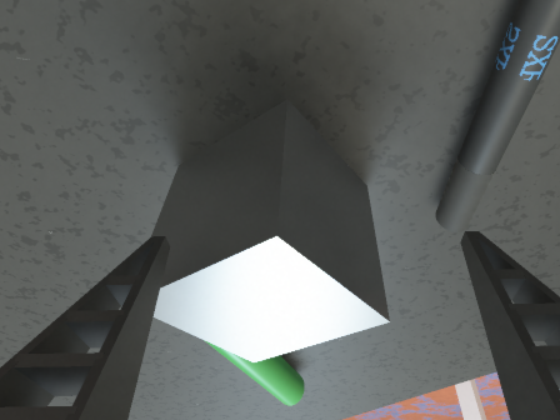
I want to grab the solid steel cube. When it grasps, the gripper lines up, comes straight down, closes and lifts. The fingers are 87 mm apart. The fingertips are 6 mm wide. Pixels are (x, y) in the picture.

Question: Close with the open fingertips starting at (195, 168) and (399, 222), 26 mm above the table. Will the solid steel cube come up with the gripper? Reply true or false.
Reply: false
